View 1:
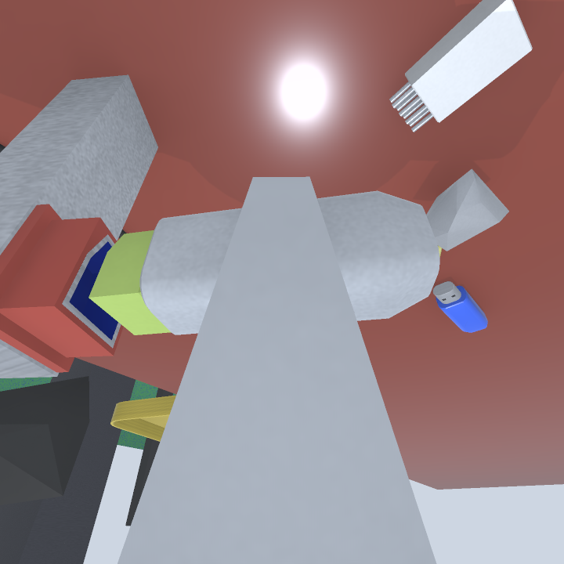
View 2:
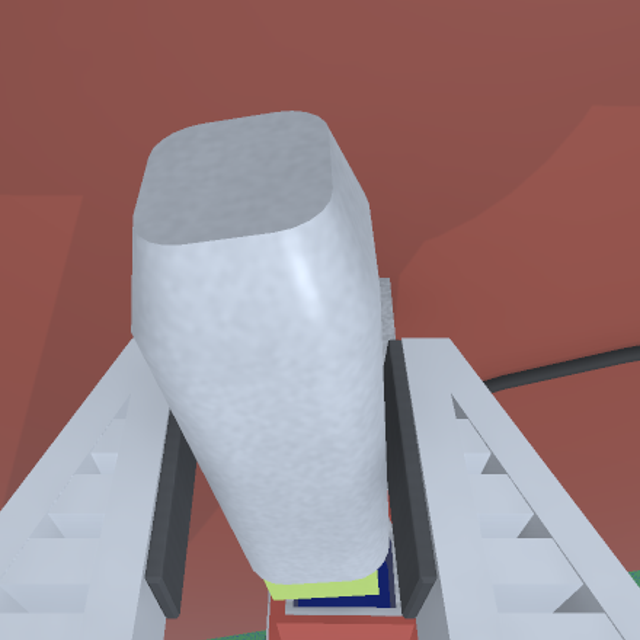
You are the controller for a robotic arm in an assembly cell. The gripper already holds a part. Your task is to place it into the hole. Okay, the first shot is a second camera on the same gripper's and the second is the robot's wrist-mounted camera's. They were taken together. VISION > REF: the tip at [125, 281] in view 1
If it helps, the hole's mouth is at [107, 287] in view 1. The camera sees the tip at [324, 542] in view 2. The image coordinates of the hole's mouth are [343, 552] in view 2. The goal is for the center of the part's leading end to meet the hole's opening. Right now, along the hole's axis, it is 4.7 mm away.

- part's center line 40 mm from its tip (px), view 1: [363, 257]
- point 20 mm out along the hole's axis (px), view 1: [216, 282]
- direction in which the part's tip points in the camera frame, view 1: [-0.99, 0.09, 0.12]
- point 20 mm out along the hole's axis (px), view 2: [343, 470]
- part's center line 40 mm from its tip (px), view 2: [262, 290]
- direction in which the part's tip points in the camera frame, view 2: [0.15, 0.58, 0.80]
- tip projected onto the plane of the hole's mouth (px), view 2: [325, 557]
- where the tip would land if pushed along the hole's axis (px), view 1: [98, 283]
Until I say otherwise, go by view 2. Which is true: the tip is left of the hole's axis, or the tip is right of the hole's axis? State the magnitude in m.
left, 0.0024 m
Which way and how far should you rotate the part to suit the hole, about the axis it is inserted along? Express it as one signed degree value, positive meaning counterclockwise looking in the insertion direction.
-2°
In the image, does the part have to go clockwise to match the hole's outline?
Yes.
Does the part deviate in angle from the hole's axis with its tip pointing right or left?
right
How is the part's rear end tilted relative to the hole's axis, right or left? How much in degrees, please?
left, 4°
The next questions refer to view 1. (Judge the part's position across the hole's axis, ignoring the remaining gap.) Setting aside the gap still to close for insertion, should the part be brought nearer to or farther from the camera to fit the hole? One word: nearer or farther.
farther
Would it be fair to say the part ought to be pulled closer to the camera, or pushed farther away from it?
pushed
